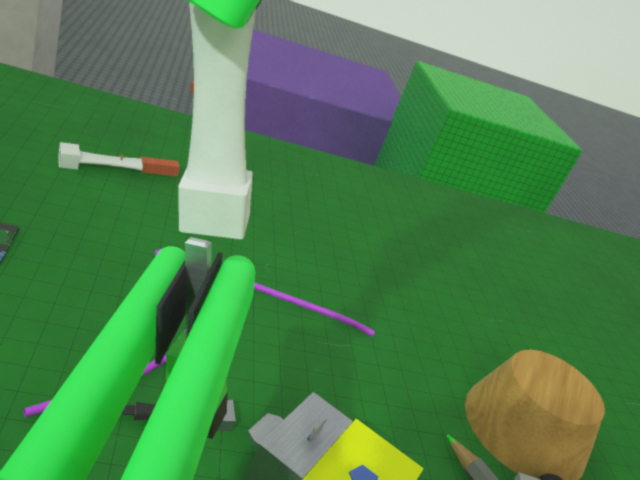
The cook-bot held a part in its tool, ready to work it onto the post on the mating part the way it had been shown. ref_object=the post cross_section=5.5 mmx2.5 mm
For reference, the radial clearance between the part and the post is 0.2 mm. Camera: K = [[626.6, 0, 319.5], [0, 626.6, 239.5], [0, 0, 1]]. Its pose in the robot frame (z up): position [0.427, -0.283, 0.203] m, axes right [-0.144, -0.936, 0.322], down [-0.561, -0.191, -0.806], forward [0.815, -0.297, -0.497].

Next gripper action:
Swing the part's tail end 5° farther from the camera, pivoting on its leading end. Roll it 13° clockwise, as seen from its tail end. Shift the part 3.7 mm left and 9.5 mm farther from the camera. Then guide it straight on.

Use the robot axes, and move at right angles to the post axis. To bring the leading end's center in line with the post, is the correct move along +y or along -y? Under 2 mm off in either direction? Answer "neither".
+y

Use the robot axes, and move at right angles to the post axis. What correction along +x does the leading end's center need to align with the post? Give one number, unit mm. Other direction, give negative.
9.4

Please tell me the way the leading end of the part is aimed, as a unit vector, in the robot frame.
[0.01, -0.21, -0.98]

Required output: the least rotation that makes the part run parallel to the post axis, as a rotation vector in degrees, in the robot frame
[-1, 5, -1]

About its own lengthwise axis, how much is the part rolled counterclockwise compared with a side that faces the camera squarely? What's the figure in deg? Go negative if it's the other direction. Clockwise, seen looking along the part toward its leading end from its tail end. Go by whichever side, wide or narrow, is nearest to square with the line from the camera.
-9

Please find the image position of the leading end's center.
(215, 222)

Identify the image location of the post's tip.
(198, 240)

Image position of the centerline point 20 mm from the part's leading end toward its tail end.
(218, 137)

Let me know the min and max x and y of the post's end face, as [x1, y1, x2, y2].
[188, 237, 207, 243]

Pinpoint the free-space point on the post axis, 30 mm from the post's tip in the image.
(199, 115)

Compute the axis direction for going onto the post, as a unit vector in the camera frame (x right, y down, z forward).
[-0.10, 0.87, 0.48]

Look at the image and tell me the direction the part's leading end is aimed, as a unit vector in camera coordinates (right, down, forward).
[-0.12, 0.82, 0.56]

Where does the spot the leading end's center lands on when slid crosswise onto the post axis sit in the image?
(198, 203)

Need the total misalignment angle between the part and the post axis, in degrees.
5
